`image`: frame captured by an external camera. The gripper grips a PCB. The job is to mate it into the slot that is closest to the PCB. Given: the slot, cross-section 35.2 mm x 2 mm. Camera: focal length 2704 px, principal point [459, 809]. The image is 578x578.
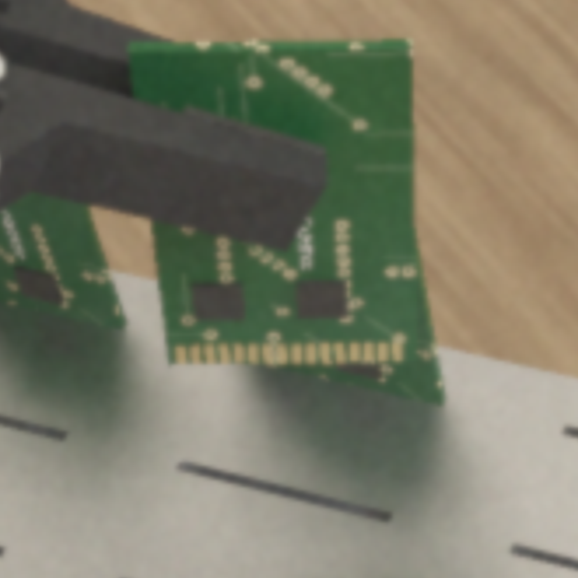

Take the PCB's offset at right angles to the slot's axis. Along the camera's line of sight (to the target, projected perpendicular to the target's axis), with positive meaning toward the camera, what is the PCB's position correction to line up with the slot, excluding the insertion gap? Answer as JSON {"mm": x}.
{"mm": -3}

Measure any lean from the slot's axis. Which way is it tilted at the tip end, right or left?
left

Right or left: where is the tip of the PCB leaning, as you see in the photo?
left

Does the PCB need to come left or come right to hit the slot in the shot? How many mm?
Left, 6 mm

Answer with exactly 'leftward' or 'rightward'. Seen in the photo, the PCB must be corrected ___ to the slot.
leftward

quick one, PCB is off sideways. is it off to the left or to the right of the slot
to the right

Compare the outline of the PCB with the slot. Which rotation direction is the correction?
Clockwise

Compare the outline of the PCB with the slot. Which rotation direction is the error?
Counterclockwise

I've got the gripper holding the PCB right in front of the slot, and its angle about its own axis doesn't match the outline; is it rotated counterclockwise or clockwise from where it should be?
It's rotated 22° counterclockwise from where it should be.

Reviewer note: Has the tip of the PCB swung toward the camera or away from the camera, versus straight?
The tip has swung 2° toward the camera.

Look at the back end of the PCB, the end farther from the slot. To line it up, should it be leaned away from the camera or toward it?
Toward it

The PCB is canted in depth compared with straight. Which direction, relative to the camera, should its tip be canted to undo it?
Away from the camera
